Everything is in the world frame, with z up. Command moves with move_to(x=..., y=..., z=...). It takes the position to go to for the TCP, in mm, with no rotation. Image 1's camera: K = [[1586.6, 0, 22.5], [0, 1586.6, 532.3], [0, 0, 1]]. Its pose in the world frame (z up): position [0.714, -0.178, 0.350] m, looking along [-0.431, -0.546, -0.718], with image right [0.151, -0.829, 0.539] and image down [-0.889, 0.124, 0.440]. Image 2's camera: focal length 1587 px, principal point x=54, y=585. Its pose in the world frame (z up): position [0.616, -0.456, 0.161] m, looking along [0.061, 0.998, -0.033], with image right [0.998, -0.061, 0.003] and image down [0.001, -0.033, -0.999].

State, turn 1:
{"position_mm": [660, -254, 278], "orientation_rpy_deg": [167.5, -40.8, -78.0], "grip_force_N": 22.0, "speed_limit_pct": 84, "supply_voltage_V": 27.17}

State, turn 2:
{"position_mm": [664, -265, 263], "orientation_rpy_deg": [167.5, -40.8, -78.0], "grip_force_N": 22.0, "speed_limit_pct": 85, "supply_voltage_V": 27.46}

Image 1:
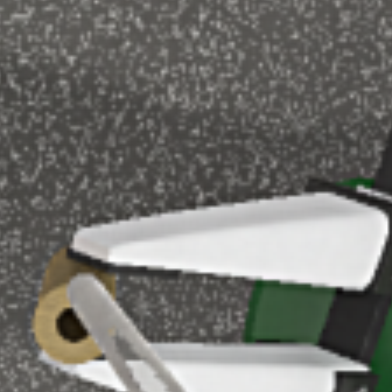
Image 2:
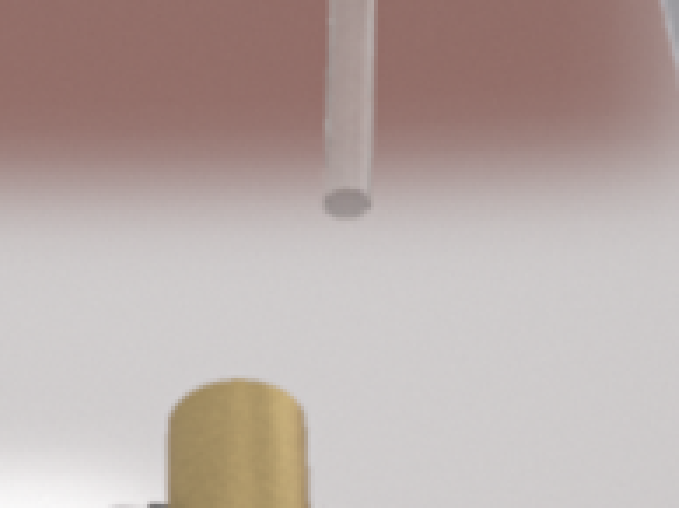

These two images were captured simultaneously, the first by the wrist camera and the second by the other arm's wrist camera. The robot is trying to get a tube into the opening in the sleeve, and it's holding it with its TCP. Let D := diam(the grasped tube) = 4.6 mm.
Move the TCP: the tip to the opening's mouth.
move_to(x=650, y=-282, z=240)
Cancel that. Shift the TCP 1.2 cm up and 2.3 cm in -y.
move_to(x=664, y=-288, z=275)
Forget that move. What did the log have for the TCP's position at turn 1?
[660, -254, 278]
